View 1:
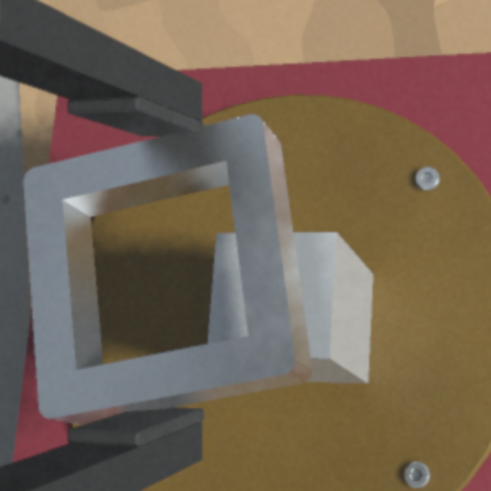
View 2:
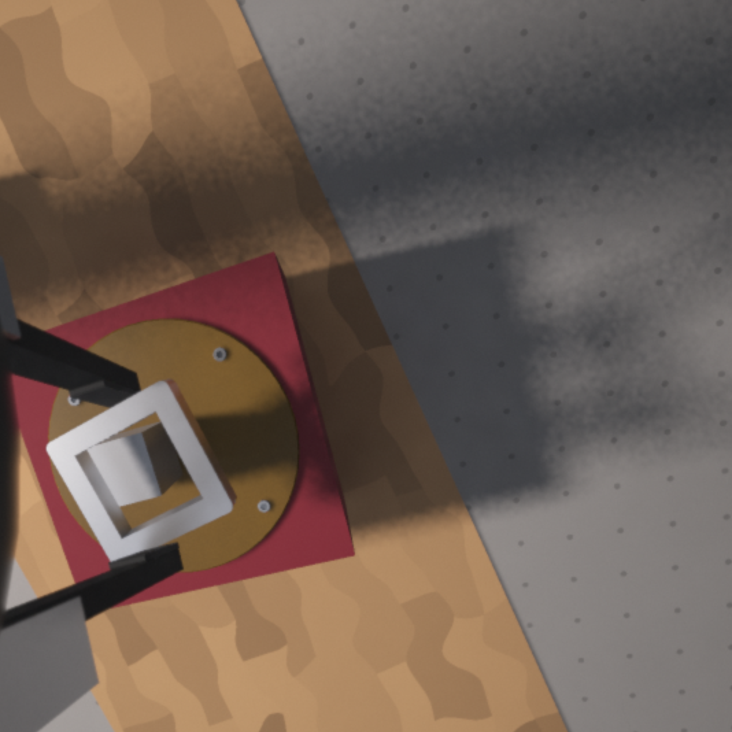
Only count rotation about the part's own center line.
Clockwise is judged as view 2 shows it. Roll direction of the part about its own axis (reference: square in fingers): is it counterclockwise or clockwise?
counterclockwise
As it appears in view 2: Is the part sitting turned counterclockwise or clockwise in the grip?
counterclockwise
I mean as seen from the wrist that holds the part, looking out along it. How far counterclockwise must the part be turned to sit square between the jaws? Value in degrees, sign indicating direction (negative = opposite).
-11.8
